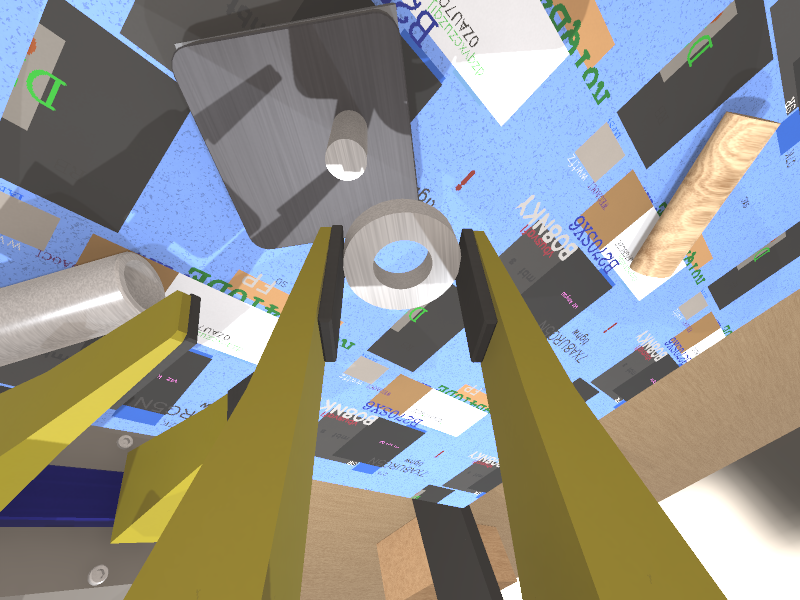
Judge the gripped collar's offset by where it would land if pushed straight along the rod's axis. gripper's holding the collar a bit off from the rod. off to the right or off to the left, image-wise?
to the right
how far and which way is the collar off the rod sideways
13.9 mm right
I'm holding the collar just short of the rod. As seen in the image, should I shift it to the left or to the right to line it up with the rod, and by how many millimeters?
To the left, 13.9 mm
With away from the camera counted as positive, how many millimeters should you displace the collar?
-9.7 mm
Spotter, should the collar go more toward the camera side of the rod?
Yes
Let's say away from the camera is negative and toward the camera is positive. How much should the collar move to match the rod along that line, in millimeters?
+9.7 mm
